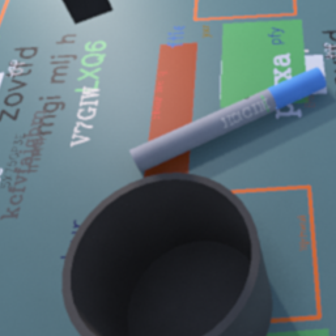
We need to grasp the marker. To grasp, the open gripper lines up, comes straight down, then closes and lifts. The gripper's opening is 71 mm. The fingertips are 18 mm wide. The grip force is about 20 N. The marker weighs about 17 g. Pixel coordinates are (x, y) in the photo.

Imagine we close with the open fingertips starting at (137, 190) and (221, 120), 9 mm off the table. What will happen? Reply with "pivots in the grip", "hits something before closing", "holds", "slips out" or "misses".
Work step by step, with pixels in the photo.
Way in: a finger hits the marker at (221, 114).
Answer: hits something before closing
